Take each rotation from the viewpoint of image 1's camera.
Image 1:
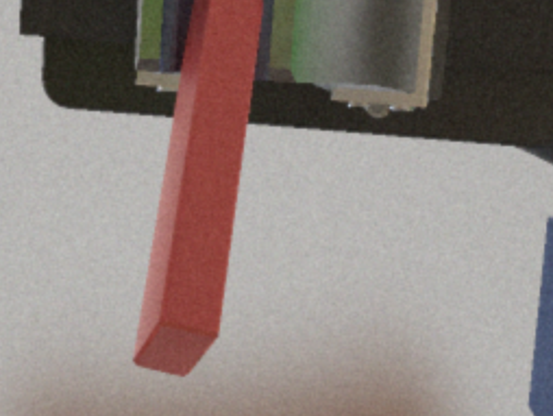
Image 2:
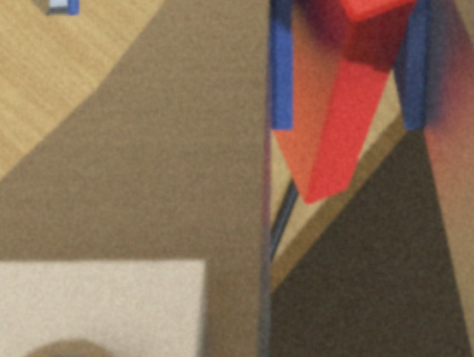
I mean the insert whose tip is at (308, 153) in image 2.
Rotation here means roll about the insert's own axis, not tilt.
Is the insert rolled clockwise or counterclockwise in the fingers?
clockwise
